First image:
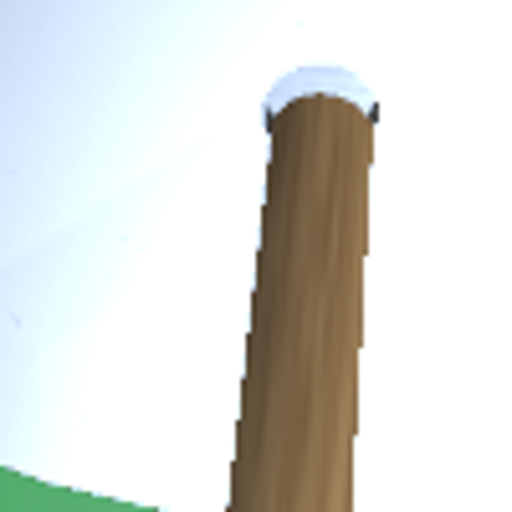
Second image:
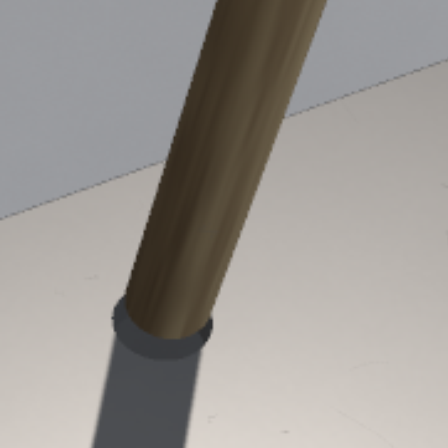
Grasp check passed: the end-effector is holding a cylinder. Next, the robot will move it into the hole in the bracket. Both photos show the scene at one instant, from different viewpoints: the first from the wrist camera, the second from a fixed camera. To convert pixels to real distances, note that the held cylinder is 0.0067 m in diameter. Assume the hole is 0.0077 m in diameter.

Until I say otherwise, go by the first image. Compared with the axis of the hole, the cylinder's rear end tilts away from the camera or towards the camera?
Away
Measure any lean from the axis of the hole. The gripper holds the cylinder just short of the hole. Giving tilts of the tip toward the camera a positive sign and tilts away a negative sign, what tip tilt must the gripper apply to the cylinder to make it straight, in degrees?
-7°
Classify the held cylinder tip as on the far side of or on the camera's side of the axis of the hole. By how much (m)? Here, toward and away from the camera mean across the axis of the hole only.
0.0000 m
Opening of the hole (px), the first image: (320, 113)
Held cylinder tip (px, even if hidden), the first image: (323, 129)
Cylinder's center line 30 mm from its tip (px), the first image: (291, 485)
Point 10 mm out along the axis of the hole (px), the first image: (321, 198)
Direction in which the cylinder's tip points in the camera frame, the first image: [0.09, -0.50, 0.86]
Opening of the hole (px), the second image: (162, 321)
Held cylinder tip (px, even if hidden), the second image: (167, 304)
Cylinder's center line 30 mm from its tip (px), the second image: (250, 62)
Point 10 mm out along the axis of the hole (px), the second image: (181, 233)
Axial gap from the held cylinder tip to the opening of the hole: 0.0019 m
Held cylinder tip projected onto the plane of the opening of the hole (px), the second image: (163, 320)
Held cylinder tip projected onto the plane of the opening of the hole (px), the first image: (322, 114)
